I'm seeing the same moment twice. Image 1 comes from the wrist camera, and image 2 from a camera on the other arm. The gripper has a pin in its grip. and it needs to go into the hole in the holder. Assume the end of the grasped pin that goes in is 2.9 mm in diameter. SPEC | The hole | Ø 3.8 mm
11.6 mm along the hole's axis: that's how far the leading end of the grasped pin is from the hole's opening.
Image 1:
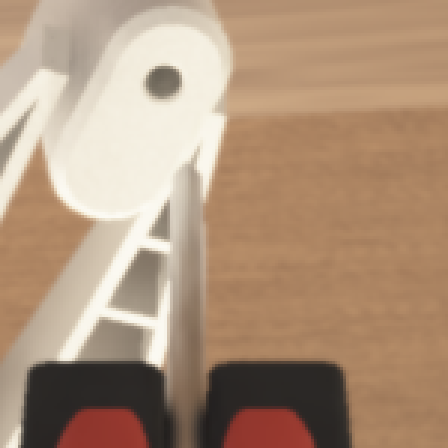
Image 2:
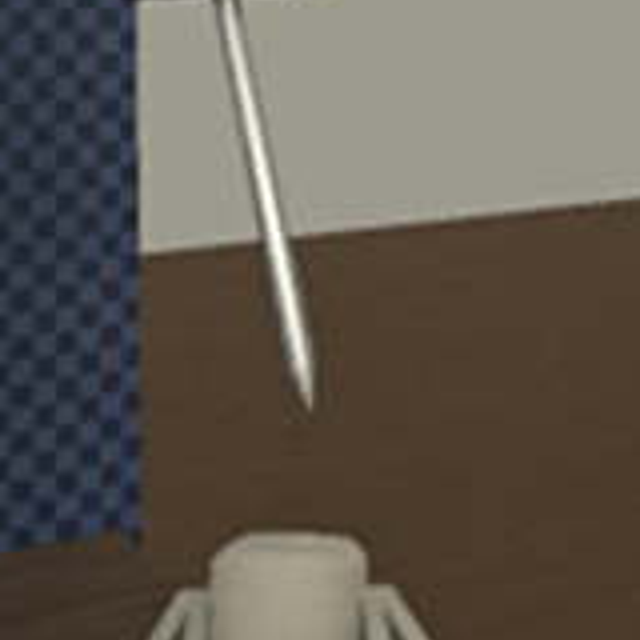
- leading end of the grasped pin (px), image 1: x=187, y=163
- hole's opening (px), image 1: x=164, y=83
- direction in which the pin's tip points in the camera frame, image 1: [0.00, -0.46, 0.89]
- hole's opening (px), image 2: x=298, y=539
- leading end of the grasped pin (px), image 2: x=310, y=410
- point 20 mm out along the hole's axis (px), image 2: x=303, y=322
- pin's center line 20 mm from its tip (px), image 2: x=269, y=212
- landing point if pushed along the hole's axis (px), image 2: x=307, y=541
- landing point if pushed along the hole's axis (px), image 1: x=165, y=102

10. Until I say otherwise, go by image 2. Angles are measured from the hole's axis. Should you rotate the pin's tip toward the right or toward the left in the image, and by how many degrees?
Toward the left, 13.6°

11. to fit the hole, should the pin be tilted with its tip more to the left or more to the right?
left

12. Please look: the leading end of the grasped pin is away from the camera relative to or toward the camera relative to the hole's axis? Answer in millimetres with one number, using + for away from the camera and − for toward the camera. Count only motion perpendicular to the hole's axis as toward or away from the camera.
-2.1

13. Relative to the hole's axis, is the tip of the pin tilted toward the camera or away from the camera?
toward
